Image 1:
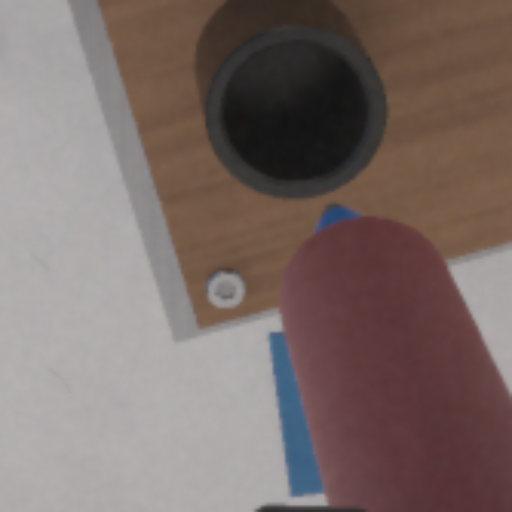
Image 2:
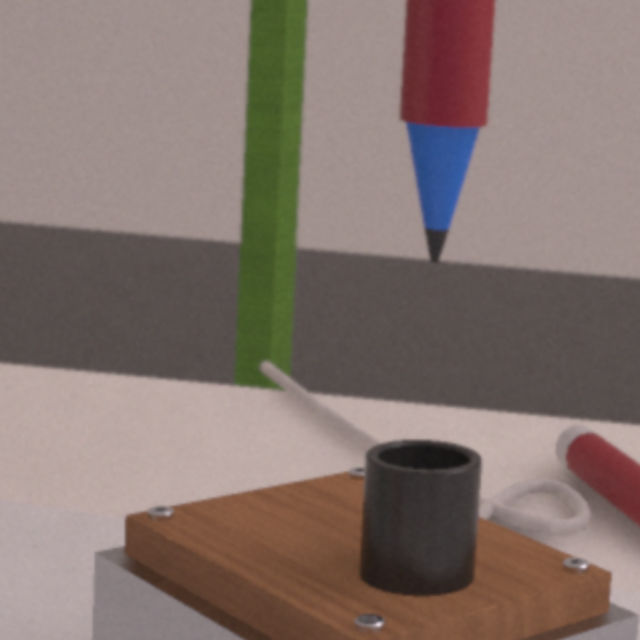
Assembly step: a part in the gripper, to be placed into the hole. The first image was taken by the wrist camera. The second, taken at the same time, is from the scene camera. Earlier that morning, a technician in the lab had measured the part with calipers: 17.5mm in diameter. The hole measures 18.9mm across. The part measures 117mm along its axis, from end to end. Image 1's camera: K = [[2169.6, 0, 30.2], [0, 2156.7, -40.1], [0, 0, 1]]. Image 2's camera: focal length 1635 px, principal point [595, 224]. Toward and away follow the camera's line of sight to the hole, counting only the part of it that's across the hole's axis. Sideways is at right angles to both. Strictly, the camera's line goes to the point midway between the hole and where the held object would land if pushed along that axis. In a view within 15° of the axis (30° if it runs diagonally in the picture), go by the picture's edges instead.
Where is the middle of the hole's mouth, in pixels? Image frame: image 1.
[296, 114]
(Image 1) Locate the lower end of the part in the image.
[333, 209]
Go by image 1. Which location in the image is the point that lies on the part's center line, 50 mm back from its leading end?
[397, 385]
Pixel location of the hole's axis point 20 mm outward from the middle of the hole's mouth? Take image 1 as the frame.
[313, 159]
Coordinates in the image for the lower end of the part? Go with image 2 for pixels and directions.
[434, 261]
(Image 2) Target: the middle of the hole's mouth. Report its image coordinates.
[424, 455]
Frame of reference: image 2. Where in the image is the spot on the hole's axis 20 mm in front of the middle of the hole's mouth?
[429, 360]
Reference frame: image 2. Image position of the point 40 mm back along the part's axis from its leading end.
[447, 63]
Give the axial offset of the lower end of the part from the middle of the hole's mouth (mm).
40 mm
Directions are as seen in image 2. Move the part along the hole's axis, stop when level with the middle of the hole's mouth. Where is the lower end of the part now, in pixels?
[422, 455]
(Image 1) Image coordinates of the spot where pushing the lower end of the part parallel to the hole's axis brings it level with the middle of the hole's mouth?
[296, 112]
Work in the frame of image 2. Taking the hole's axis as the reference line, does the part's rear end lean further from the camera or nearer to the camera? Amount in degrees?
0°
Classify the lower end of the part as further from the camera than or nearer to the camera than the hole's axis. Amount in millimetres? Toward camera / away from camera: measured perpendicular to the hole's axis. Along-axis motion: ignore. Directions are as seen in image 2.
0 mm
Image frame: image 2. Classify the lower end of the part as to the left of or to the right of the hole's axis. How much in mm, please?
0 mm
